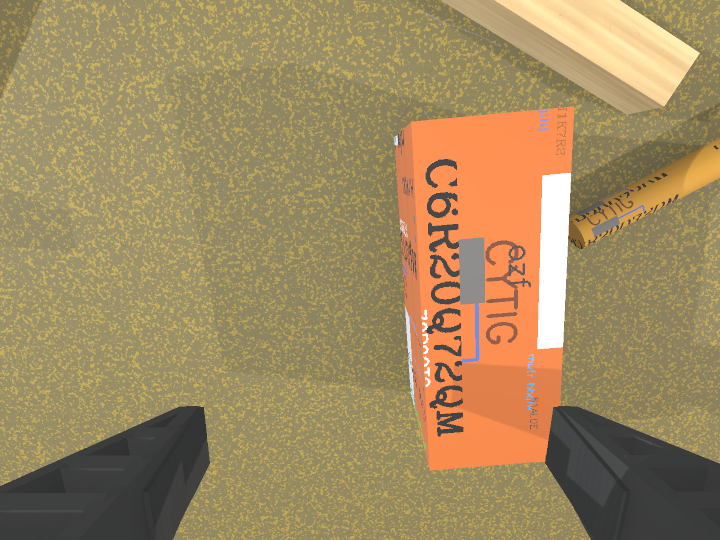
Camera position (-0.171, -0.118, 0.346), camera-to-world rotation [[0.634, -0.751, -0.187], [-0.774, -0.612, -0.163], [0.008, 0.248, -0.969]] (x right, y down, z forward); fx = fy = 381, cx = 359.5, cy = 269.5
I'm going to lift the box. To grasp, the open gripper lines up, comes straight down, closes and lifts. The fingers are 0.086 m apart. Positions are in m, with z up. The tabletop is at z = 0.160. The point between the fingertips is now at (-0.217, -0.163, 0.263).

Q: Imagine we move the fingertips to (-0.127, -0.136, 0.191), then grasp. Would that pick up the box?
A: Yes.
